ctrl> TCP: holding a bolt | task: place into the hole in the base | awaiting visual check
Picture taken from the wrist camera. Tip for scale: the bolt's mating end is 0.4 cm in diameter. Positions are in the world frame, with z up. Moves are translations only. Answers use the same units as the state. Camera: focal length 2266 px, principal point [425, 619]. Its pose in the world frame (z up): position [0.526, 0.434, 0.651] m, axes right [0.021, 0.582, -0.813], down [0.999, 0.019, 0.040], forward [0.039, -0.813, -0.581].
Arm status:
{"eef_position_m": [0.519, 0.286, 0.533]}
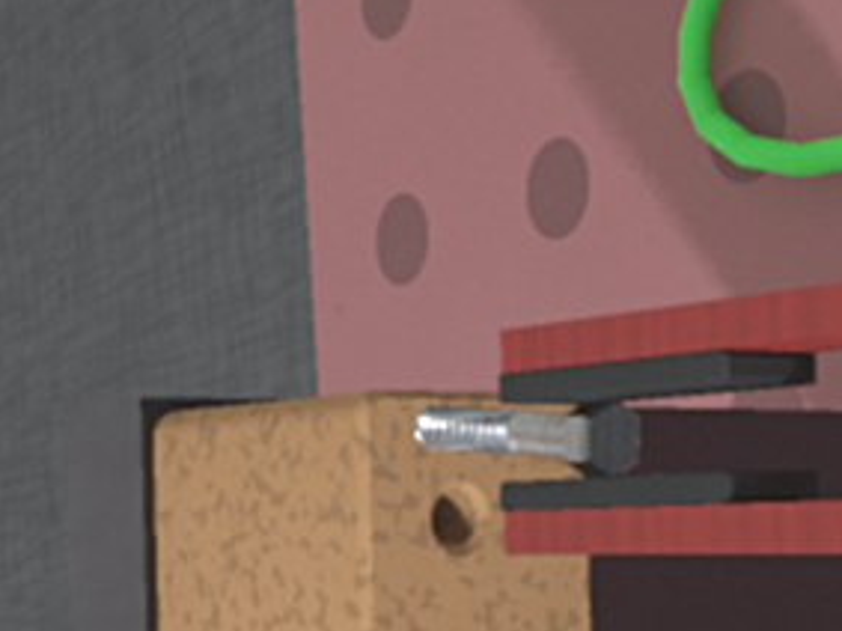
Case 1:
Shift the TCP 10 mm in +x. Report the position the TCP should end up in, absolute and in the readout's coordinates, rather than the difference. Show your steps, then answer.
Now at [0.519, 0.286, 0.533]
Move by [0.010, 0.000, 0.000]
x: 0.519 + 0.010 = 0.529
y: 0.286 + 0.000 = 0.286
z: 0.533 + 0.000 = 0.533
Answer: [0.529, 0.286, 0.533]

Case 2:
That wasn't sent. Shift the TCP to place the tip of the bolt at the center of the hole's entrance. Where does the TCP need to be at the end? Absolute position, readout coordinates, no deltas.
[0.527, 0.277, 0.524]
